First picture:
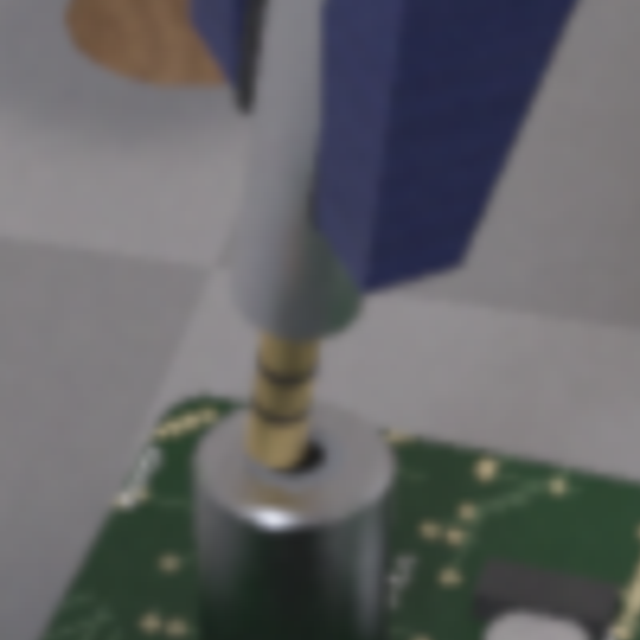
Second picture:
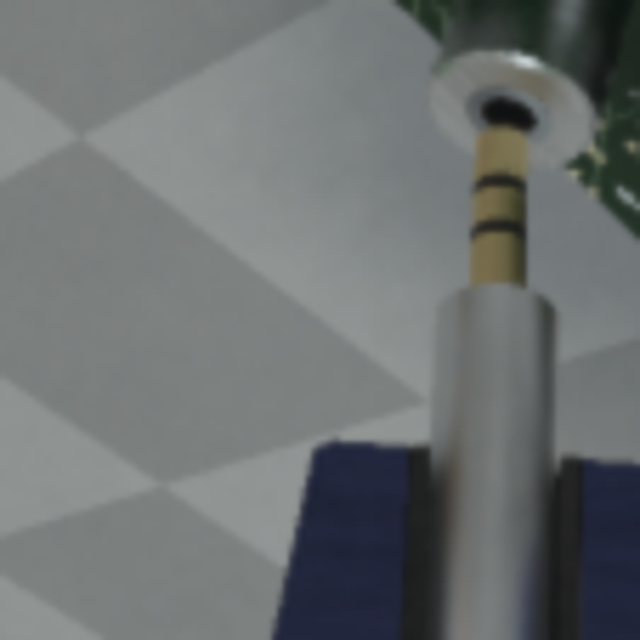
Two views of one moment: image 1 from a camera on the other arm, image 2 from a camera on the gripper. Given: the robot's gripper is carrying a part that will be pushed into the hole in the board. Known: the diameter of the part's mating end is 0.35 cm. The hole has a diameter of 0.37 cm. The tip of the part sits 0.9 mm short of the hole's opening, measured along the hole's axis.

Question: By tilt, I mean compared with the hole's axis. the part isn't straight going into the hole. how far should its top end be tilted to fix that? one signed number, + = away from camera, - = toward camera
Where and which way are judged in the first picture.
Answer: +11.4°
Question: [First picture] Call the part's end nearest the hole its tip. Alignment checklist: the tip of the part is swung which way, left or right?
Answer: left
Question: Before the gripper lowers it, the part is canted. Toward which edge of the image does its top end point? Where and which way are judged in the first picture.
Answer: Right
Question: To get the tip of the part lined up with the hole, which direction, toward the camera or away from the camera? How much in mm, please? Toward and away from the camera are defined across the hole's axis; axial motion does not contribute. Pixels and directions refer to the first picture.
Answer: Away, 0.5 mm
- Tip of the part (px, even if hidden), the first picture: [273, 449]
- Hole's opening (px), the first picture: [294, 456]
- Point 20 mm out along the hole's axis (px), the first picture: [295, 174]
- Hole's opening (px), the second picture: [509, 115]
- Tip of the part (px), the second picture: [502, 137]
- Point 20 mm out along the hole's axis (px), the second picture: [428, 366]
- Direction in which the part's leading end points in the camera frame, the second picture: [0.07, -0.85, 0.52]
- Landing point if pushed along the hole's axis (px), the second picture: [505, 127]
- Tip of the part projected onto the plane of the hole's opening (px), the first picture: [273, 461]
